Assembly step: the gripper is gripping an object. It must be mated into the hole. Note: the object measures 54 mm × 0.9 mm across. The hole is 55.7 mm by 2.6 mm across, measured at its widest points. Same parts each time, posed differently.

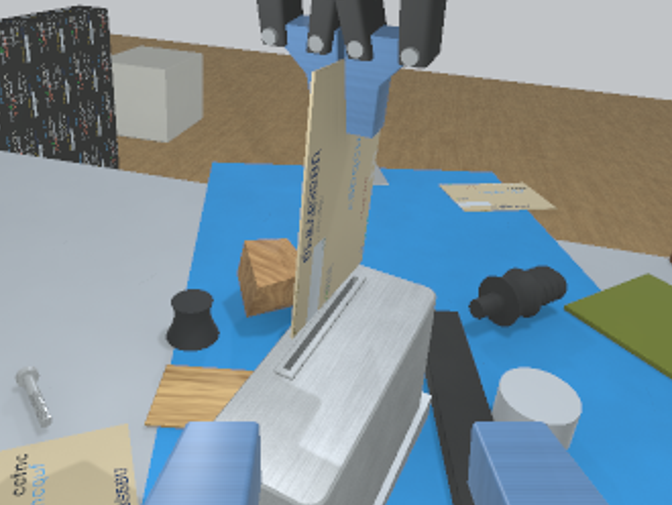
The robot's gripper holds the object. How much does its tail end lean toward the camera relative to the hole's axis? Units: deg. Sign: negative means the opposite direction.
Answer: -4

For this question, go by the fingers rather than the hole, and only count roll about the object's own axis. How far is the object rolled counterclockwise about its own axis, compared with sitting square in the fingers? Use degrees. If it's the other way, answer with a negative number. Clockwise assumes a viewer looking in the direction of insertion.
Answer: 0

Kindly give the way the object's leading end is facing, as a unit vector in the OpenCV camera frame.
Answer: [-0.08, 0.89, 0.45]

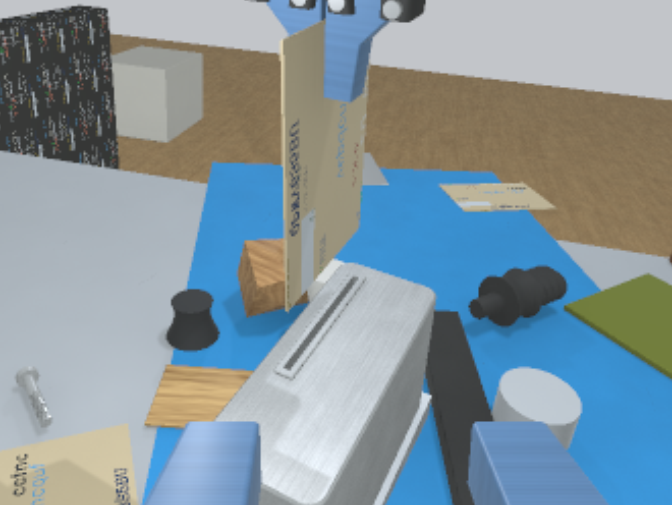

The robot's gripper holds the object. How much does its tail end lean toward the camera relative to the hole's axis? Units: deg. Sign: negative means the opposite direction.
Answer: 0

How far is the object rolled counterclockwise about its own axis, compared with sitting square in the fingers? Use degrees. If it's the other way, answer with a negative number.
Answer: 0

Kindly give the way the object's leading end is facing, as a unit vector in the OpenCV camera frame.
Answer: [-0.01, 0.86, 0.51]

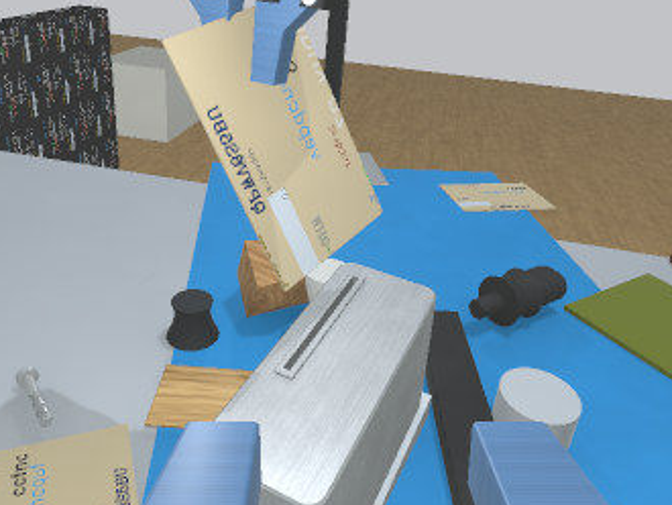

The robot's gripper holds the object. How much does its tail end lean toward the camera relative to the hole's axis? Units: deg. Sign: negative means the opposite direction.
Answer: -15

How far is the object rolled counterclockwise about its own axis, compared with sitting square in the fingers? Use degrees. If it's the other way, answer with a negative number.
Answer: -14

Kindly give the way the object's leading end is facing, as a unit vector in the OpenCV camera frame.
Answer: [0.40, 0.88, 0.24]

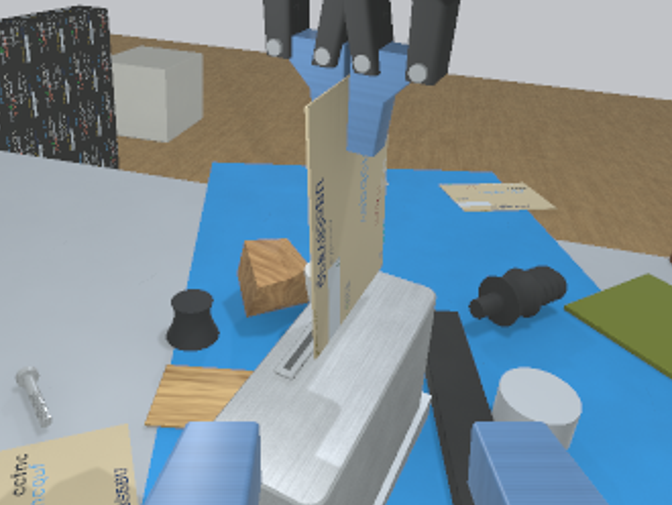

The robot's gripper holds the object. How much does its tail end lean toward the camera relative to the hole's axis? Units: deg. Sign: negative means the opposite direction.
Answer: 0

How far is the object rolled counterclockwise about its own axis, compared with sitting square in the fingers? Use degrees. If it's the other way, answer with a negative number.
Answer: 0

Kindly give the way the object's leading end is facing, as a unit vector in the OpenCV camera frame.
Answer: [0.02, 0.86, 0.51]

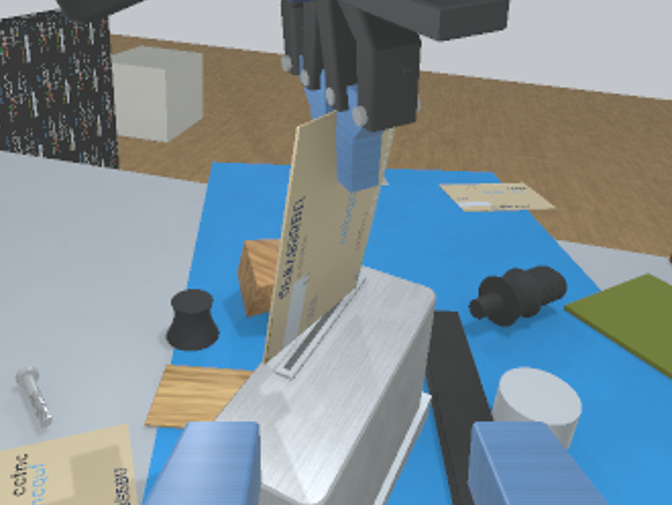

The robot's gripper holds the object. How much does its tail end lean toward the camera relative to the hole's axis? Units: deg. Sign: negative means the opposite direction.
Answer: 1

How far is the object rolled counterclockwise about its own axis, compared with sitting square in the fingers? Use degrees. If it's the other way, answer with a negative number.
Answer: 29

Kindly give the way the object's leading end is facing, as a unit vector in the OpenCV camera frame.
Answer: [-0.15, 0.83, 0.53]

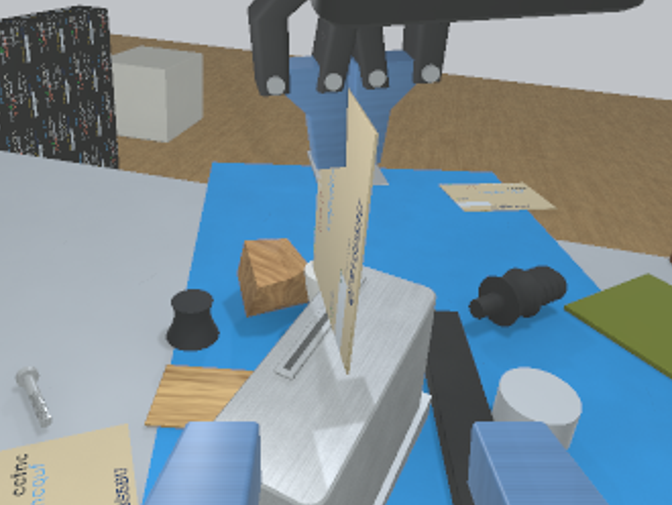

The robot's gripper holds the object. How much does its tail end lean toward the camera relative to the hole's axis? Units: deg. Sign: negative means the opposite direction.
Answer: 2

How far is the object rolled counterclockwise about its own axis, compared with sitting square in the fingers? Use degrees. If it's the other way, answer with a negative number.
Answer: 0

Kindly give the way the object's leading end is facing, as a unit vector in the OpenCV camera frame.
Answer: [-0.05, 0.84, 0.54]
